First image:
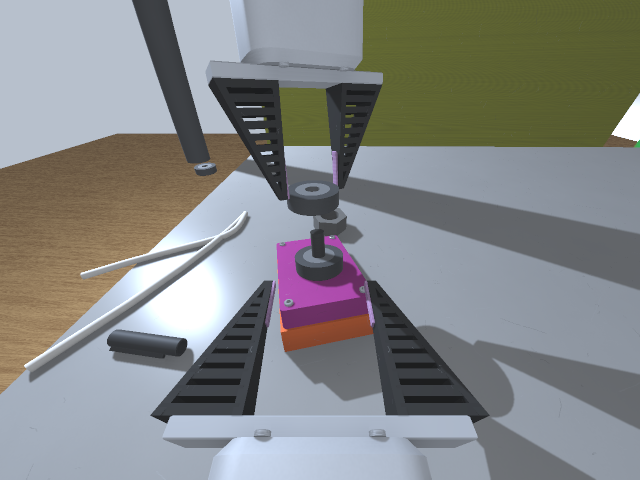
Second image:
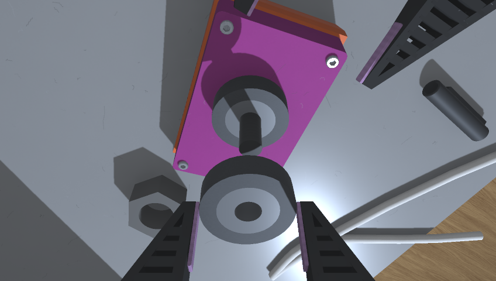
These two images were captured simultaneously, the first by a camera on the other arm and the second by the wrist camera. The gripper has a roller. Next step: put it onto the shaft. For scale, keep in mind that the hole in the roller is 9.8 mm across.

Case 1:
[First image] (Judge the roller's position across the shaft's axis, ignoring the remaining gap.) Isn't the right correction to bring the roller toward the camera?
Yes
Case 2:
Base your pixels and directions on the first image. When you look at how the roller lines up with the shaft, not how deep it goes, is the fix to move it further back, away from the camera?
No
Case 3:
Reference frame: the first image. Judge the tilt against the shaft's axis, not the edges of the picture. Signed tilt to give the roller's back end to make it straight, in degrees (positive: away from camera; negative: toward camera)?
+8°
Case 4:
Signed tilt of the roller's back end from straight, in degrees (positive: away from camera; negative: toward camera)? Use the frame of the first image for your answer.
-8°
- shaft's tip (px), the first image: (317,231)
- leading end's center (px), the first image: (313,204)
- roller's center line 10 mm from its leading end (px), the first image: (312,190)
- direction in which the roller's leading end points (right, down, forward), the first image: [0.03, 0.84, 0.54]
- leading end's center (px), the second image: (247,190)
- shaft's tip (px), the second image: (250,148)
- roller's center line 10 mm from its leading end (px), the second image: (248,209)
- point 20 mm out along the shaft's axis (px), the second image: (250,186)
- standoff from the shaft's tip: 17.6 mm
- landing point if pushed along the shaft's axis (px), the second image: (247,158)
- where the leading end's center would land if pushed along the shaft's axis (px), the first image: (315,228)
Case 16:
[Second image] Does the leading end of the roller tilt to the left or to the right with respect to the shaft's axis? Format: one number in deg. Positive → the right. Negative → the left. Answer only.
-2
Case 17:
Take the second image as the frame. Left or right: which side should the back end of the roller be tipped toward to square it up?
Left
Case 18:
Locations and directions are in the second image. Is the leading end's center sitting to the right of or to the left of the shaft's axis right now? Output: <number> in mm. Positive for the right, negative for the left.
-1.4
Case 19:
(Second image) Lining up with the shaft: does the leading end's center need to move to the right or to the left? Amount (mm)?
right, 1.4 mm
